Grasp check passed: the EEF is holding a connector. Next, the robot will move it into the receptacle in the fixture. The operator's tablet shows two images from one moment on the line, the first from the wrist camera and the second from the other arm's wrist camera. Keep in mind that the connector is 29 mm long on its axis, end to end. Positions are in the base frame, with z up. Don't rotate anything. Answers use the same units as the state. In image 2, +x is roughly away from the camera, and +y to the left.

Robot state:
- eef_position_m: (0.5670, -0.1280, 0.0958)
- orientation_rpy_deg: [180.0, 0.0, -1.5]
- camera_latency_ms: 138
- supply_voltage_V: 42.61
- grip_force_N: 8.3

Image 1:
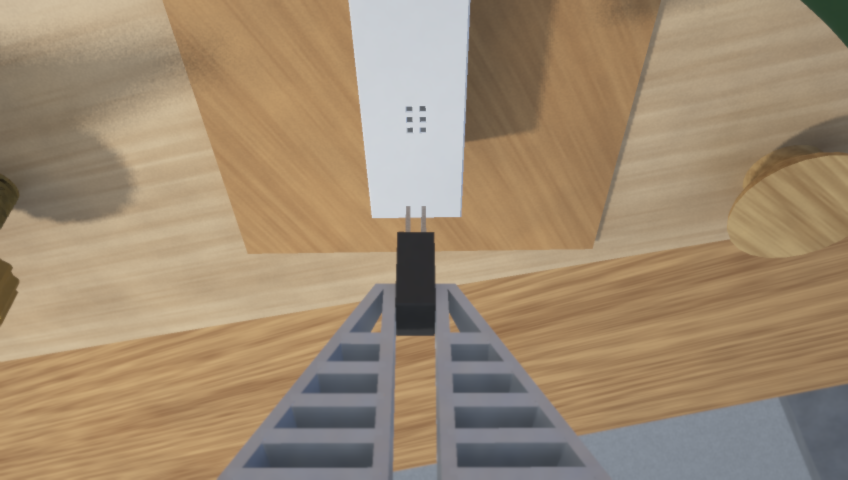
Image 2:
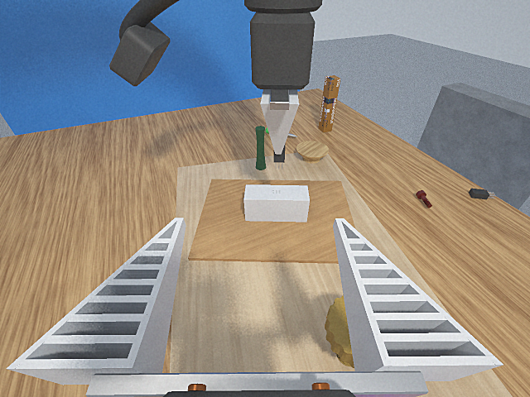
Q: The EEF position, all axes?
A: (0.5670, -0.1280, 0.0958)
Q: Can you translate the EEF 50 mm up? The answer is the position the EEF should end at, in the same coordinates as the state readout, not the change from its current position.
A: (0.5670, -0.1280, 0.1458)
